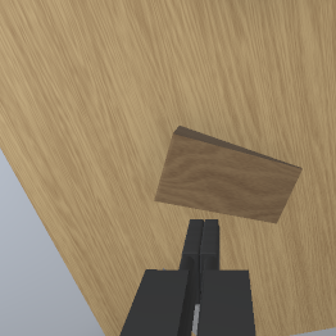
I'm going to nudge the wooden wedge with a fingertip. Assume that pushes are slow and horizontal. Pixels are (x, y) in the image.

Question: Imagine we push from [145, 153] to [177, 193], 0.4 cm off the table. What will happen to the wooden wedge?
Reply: It slides, and turns counterclockwise by about 25° (seen from above).
